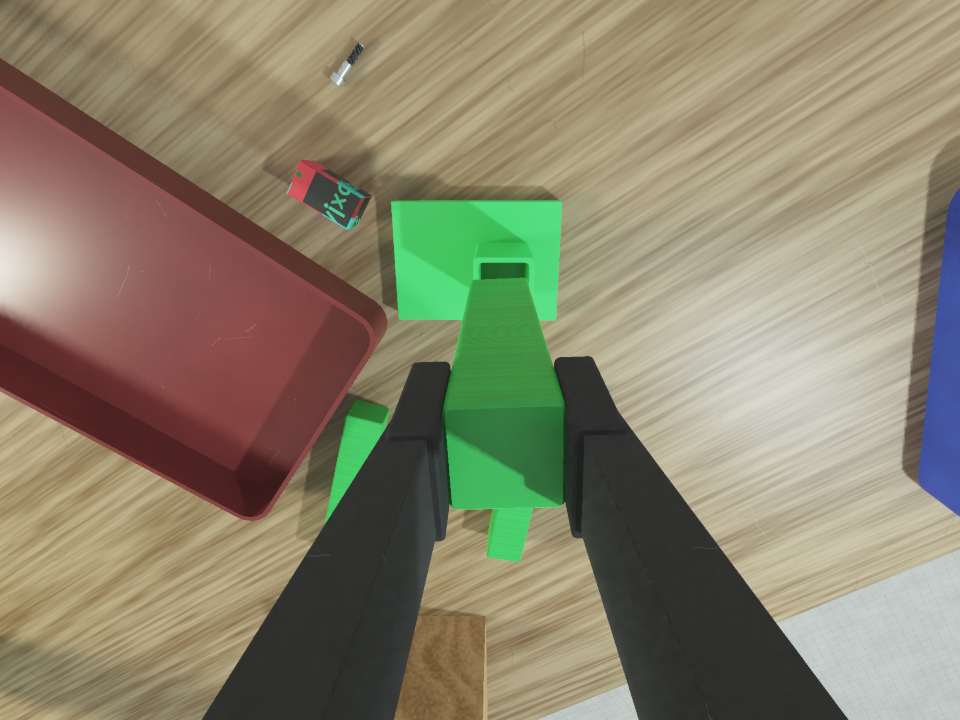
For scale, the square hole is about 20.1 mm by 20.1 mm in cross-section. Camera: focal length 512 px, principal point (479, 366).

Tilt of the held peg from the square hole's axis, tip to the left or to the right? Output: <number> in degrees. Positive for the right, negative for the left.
0

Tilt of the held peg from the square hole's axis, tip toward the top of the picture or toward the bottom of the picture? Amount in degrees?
Down, 1 degree

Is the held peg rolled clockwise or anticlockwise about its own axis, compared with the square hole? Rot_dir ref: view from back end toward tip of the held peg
Anticlockwise

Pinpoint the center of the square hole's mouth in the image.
(503, 288)

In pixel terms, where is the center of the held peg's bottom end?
(499, 306)

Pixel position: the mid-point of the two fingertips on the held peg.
(503, 405)

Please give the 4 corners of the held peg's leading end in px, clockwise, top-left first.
(471, 281), (525, 278), (526, 330), (474, 332)

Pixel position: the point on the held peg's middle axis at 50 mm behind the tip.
(501, 352)

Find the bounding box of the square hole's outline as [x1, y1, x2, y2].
[478, 262, 529, 312]

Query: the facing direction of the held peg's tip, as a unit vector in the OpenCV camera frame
[0.03, -0.35, 0.94]

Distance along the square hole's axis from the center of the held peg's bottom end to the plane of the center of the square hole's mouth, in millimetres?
Can't tell exactly when looking along the axis: probably 7 to 28 mm. A look from the side would settle it.

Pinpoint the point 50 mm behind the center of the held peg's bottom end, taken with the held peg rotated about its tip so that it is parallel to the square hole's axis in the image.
(500, 354)

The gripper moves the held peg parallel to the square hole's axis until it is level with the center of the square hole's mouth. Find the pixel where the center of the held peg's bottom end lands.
(499, 290)
